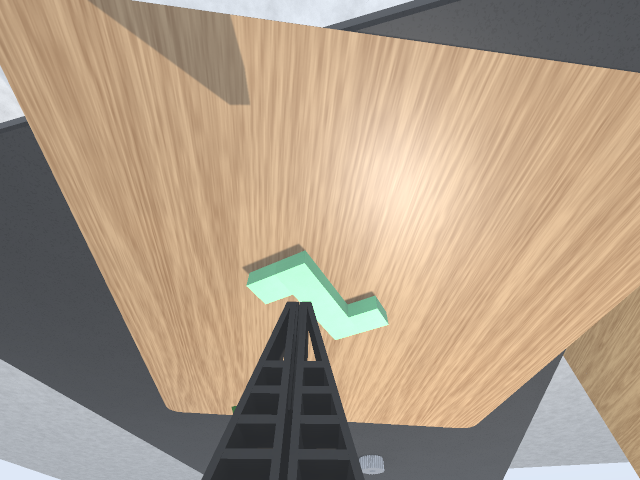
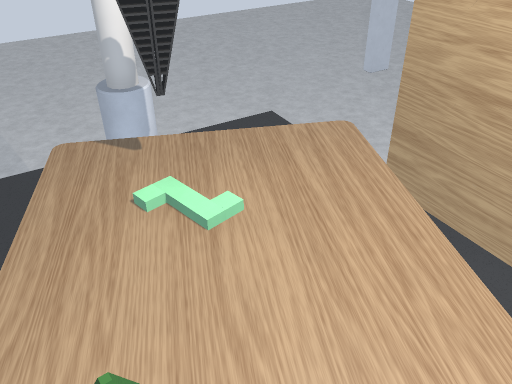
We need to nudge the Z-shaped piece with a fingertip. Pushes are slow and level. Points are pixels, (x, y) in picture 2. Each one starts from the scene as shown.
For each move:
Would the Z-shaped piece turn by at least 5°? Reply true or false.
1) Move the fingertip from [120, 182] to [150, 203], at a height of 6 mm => true
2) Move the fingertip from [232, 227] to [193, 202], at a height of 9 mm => false
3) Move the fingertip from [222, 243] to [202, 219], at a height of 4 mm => false
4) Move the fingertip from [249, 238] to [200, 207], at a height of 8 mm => false
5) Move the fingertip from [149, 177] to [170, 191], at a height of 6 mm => false
